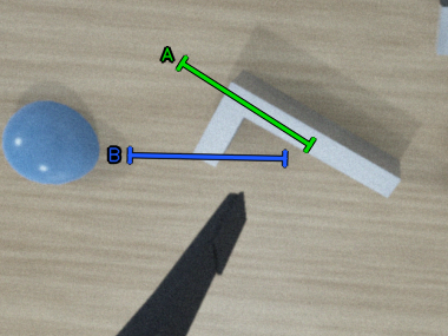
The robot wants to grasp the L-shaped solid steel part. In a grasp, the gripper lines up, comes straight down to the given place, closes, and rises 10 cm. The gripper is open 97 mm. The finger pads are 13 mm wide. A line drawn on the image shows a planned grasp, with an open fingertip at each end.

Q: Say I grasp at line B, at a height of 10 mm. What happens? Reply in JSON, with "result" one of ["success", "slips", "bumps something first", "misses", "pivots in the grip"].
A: {"result": "slips"}
